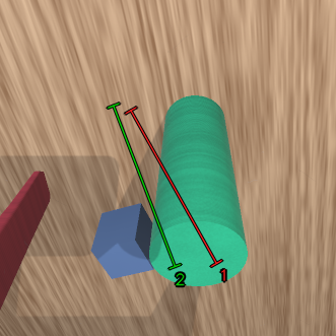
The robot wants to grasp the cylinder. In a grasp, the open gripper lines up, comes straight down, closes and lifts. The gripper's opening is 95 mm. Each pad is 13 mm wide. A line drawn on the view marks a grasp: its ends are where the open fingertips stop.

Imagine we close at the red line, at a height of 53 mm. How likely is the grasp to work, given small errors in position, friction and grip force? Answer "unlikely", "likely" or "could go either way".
likely
